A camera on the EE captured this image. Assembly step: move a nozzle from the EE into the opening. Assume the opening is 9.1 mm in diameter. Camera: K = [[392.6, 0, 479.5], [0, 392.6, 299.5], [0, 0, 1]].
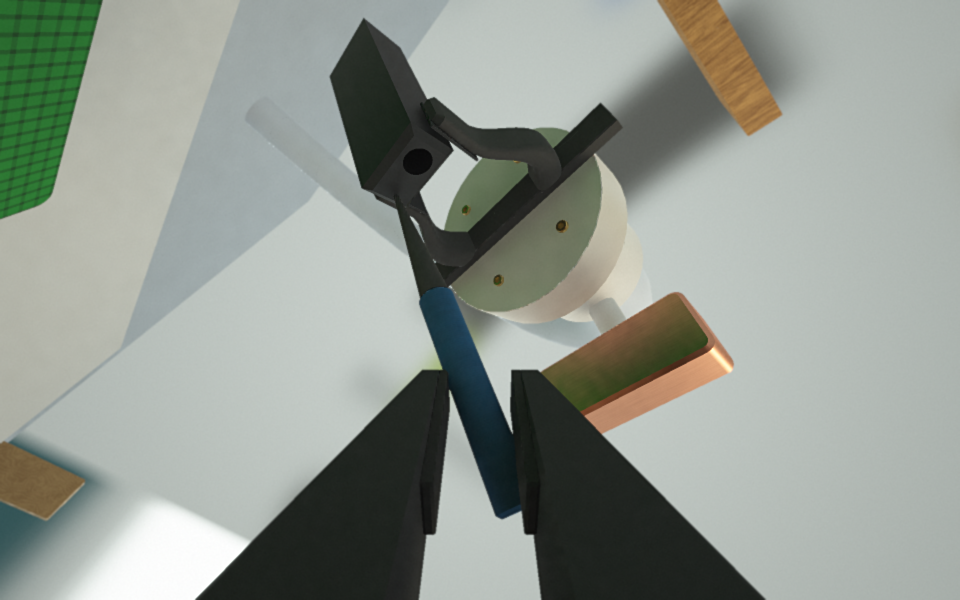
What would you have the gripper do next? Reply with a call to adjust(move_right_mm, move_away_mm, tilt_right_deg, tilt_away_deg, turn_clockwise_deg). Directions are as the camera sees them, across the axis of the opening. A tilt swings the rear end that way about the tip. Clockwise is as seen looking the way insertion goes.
adjust(9.9, -8.6, -1, -2, 0)
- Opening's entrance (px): [417, 162]
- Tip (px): [396, 196]
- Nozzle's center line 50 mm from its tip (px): [448, 328]
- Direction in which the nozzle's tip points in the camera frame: [-0.36, -0.80, 0.48]
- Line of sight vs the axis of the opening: 38 degrees
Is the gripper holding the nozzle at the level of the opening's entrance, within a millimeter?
Yes
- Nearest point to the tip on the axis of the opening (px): [418, 163]
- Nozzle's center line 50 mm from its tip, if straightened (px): [442, 326]
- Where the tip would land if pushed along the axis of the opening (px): [395, 194]
